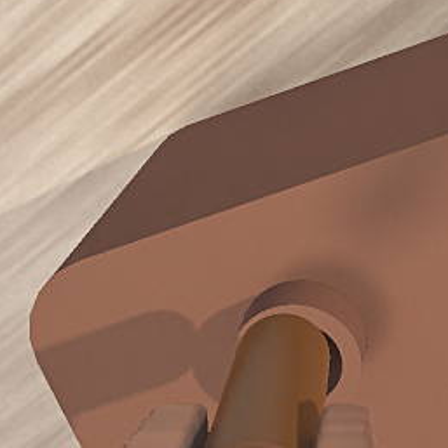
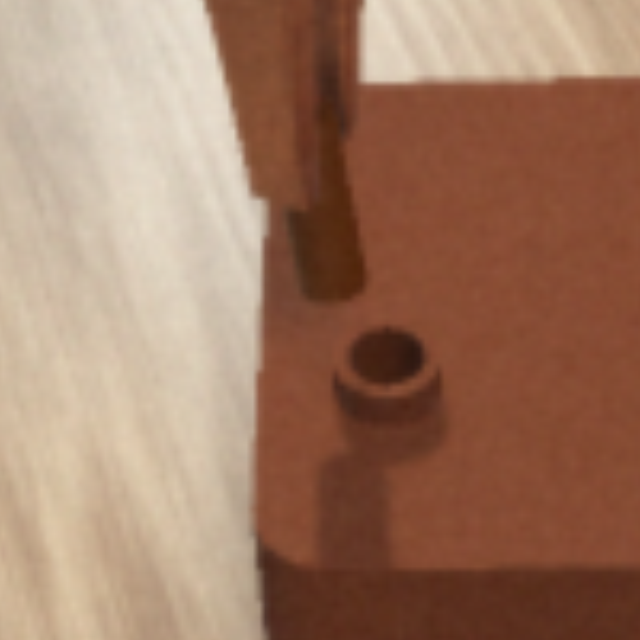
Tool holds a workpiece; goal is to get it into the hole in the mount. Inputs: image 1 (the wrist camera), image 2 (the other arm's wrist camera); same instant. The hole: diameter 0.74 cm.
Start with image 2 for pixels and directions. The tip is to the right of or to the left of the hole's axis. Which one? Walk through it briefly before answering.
Tip at (333, 282), hole at (386, 356)
Gap along the axis ≈ 7.9 mm
Pushed straight in, it lands at (337, 338)
Its miss has a component of 48.4 px to the left
Scale that way ≈ 10.39 px/mm
Offset = 48.4 / 10.39 = 4.7 mm
Answer: left

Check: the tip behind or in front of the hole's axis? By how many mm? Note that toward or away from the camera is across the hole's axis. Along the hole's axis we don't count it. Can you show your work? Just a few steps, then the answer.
Image 2: tip at (333, 282), hole at (386, 356)
Image 1: tip at (283, 358), hole at (296, 364)
Let g be the gap along the axis, d the offset away from image 2's camera, and s the offset to the right in image 2
s ≈ -4.7 mm
In image 2 it looks 7.2 mm out along the axis: 0.67 g + 0.75 d + 0.01 s = 7.2
In image 1 it looks -0.1 mm out along the axis: 0.54 g - 0.54 d + 0.64 s = -0.1
Solving: g = 7.9 mm, d = 2.6 mm
Answer: 2.6 mm behind

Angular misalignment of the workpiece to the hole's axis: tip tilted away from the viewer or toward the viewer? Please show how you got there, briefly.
If it were straight, the workpiece would be seen about 43° from end-on
It's seen about 52° from end-on
Its rear end leans 52 - 43 = 9° away from the viewer, so its tip points toward the viewer
Answer: toward

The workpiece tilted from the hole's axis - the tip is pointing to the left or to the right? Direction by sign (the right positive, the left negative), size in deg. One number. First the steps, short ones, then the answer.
Tip at (333, 282)
10 mm back along its center line: (316, 198)
If it were straight, that would be at (328, 207)
The difference has a component of 11.6 px to the left
At about 10.81 px/mm, that's 11.6 / 10.81 = 1.1 mm
Its rear end leans asin(1.1 / 10) = 6° that way, so its tip points to the right
Answer: 6
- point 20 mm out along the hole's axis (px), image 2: (379, 209)
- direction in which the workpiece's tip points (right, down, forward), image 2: [0.17, 0.82, 0.55]
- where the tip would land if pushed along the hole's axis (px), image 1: (301, 303)

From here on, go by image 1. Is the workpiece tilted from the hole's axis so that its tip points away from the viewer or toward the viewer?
away
